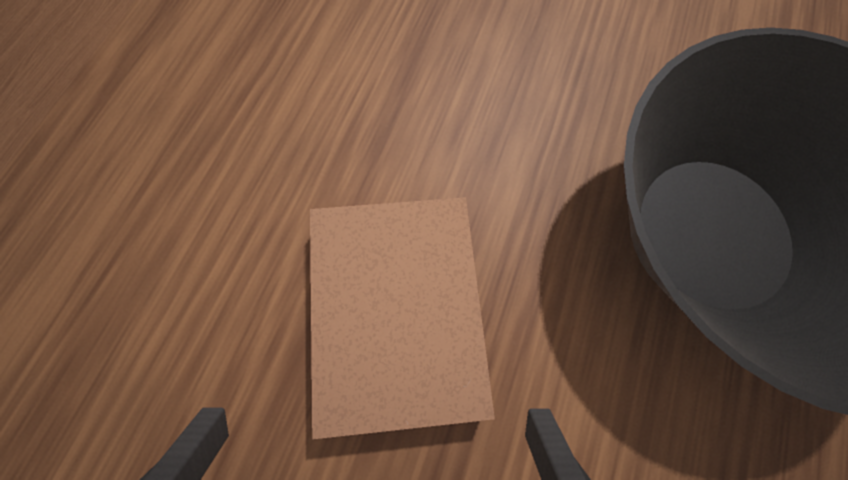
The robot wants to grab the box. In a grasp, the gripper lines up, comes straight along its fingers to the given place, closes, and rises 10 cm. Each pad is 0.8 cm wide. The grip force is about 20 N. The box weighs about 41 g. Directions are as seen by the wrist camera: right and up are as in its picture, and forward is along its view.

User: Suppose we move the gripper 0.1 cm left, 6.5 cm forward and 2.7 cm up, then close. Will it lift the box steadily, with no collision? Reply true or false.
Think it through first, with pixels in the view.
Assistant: Open fingertips: (301, 296) and (485, 298)
Their height above the table: 0.9 cm
Way in: clear.
The fingers overlap it by 1.6 cm from their tips.
Width at the pads: 7.8 cm
Once gripped, the pads press on it about 5° from head-on.
Weight: about 41 g
Center of mass: (397, 308)
The pads can hold that.
Answer: true

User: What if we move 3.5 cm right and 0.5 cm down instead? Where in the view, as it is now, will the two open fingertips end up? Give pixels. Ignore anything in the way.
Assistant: (343, 439) and (638, 439)

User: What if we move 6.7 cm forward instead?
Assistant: (304, 351) and (486, 352)
